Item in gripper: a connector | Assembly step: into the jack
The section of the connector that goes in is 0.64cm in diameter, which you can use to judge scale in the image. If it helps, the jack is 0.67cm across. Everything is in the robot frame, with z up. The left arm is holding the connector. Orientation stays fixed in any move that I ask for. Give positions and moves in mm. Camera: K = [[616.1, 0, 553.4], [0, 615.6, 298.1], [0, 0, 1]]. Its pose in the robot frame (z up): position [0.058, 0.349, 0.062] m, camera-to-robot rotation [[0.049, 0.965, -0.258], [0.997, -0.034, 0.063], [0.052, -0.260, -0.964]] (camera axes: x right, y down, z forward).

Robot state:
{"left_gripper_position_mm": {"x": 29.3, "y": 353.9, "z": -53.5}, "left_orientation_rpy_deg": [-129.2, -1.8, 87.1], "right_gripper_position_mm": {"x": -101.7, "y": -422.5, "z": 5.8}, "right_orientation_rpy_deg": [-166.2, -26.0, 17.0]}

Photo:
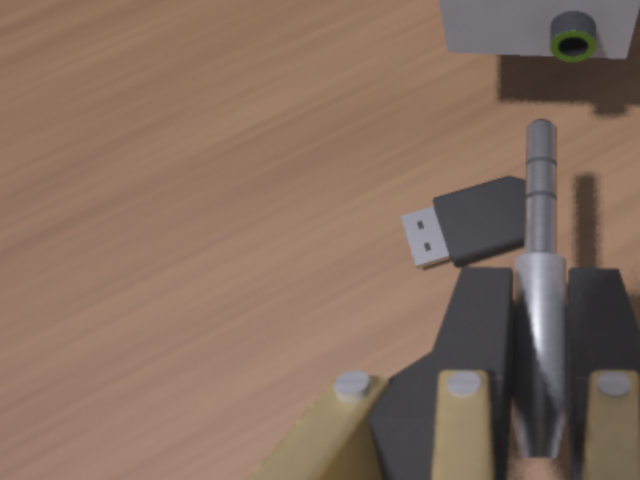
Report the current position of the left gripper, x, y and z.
{"x": 29.3, "y": 353.9, "z": -53.5}
